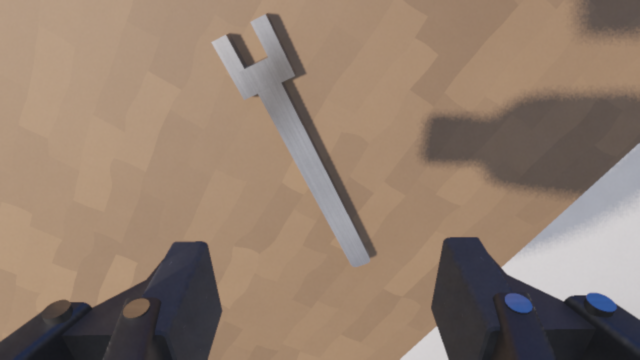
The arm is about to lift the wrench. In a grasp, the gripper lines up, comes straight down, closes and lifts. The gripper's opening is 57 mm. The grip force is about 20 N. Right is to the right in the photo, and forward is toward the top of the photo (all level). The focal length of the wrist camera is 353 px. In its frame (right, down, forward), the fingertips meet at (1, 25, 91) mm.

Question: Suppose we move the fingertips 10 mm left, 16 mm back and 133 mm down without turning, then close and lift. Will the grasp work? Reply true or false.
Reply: true

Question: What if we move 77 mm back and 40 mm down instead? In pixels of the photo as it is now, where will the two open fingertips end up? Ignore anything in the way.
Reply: (261, 338) and (385, 337)
